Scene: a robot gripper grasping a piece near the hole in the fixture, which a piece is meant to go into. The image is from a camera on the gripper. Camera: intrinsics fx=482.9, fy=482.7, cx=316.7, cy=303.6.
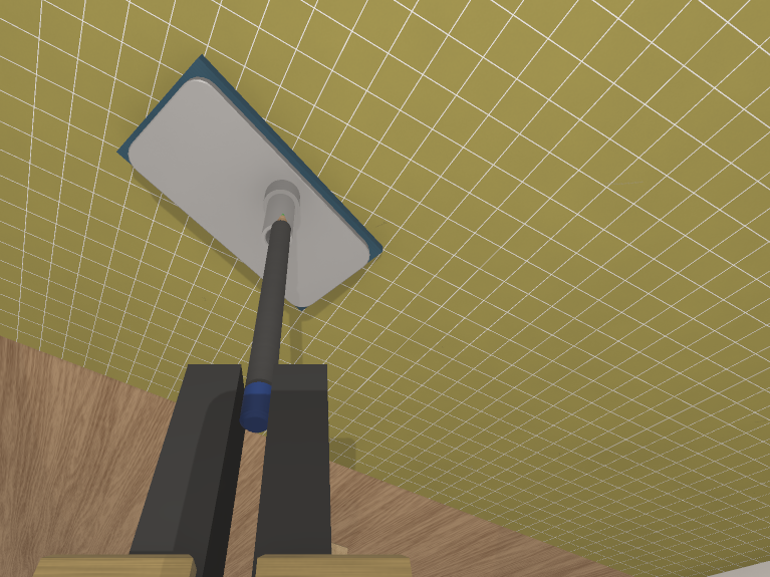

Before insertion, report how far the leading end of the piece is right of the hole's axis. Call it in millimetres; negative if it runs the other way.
+1.2
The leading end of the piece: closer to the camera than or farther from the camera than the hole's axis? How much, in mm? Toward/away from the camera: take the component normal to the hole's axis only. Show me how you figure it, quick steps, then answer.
Leading end at (283, 214), hole at (276, 238)
Gap along the axis ≈ 5.7 mm
Pushed straight in, it lands at (283, 207)
Its miss has a component of 31.4 px closer to the camera
Scale that way ≈ 2.24 px/mm
Offset = 31.4 / 2.24 = 14.0 mm
Answer: 14.0 mm closer
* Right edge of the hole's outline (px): (287, 240)
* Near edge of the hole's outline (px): (278, 228)
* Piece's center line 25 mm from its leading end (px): (278, 246)
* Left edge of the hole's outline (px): (265, 236)
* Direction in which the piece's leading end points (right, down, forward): [0.00, -0.59, 0.81]
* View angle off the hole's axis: 29 degrees
